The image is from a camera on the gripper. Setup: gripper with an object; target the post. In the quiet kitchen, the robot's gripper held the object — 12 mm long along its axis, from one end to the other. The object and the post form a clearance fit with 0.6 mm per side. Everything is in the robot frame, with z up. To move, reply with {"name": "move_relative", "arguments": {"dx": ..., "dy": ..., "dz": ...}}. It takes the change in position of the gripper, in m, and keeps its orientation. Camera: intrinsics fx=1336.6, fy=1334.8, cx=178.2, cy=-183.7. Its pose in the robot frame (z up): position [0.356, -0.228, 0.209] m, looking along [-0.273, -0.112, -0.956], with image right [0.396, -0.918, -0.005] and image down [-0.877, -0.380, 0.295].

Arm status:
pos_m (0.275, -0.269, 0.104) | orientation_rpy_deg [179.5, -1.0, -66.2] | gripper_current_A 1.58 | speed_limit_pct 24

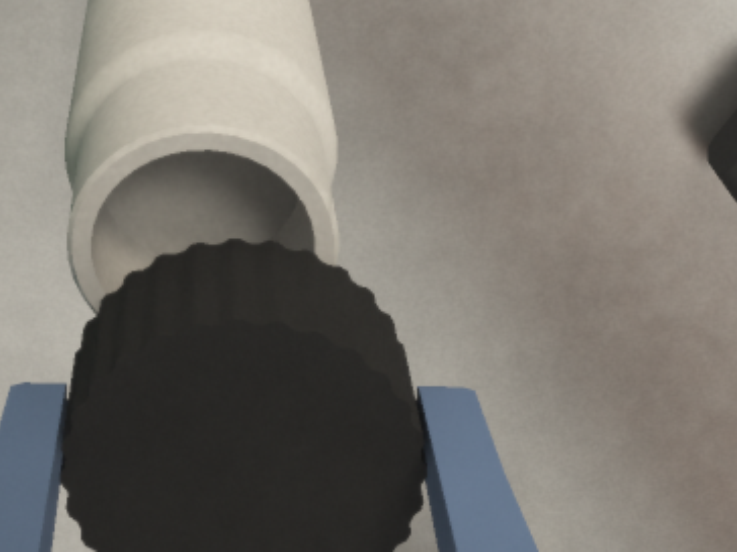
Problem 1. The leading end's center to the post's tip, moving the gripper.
{"name": "move_relative", "arguments": {"dx": 0.012, "dy": 0.009, "dz": -0.001}}
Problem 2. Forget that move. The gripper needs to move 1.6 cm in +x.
{"name": "move_relative", "arguments": {"dx": 0.016, "dy": 0.000, "dz": 0.000}}
